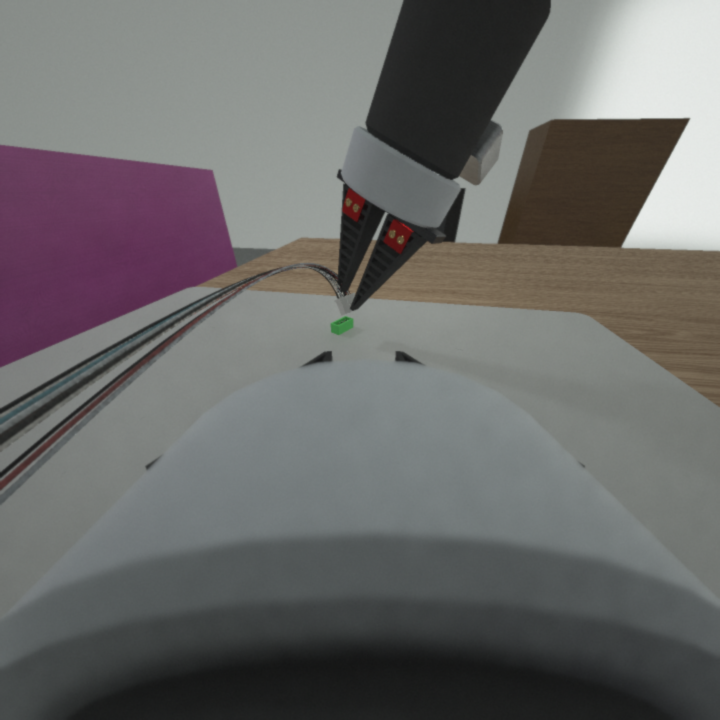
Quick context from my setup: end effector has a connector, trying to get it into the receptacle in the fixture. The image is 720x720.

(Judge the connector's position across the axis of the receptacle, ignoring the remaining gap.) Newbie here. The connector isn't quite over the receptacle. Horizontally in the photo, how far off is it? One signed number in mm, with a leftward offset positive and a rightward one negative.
-8.9 mm
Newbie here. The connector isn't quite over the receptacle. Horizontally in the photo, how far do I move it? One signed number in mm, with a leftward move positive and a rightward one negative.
+8.9 mm
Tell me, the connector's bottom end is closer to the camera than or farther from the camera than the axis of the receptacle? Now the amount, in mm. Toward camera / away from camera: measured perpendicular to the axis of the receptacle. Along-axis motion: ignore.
Unclear from this view: somewhere between 24.0 mm closer and 13.0 mm closer. A closer look or another angle would help.
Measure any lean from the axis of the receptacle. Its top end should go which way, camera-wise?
Toward the camera.
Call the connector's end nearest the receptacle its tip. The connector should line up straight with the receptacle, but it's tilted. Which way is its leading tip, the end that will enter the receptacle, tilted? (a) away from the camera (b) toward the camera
b
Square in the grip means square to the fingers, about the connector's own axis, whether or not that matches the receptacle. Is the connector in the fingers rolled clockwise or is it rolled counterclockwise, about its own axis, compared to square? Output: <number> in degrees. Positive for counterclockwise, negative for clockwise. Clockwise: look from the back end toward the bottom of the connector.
-1
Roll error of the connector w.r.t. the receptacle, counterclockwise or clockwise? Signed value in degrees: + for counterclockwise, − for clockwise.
0
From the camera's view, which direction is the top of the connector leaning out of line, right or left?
Left
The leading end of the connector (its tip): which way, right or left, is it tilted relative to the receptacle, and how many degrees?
Right, 20°
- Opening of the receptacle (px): (342,320)
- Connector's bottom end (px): (350,311)
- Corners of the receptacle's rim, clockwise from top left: (332,323), (345,316), (351,318), (338,325)
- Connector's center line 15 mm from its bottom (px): (344,297)
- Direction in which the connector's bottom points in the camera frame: [0.36, 0.90, 0.25]
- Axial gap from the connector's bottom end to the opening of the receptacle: 17.3 mm
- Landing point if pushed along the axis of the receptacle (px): (350,327)
